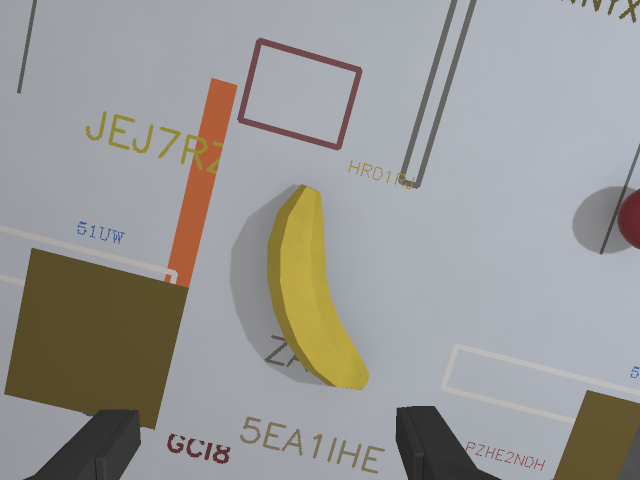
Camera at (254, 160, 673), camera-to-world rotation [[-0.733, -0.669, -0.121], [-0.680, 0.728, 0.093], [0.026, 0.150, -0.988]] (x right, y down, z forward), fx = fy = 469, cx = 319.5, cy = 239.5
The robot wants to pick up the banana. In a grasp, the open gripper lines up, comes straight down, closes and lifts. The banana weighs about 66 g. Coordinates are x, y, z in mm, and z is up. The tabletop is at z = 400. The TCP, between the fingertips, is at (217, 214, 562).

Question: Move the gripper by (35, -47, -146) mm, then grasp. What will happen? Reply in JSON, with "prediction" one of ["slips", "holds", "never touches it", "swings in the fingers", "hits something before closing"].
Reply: {"prediction": "never touches it"}

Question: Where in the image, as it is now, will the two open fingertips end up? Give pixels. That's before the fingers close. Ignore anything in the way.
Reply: (241, 180) and (360, 180)

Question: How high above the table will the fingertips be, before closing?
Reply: 15 mm

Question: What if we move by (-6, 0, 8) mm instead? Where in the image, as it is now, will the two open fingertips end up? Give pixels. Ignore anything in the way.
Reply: (147, 461) and (419, 457)

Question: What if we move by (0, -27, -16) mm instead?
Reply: (222, 329) and (451, 328)

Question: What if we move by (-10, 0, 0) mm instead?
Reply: (172, 451) and (424, 448)

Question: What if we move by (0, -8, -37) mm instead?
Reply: (195, 349) and (390, 347)
